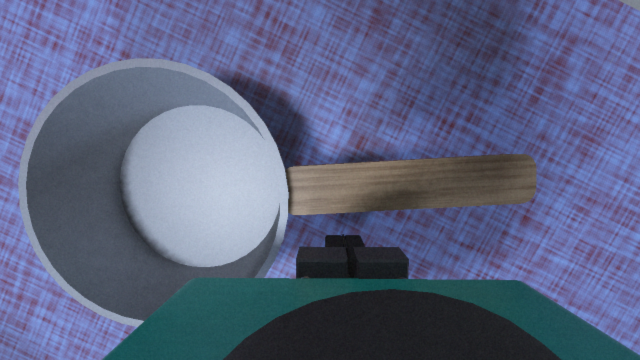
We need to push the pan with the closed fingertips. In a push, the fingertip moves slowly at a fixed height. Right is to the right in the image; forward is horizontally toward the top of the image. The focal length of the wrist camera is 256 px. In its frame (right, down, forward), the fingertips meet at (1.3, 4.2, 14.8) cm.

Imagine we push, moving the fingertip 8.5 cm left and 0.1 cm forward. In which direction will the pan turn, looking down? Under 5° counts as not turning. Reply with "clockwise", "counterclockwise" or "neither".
clockwise
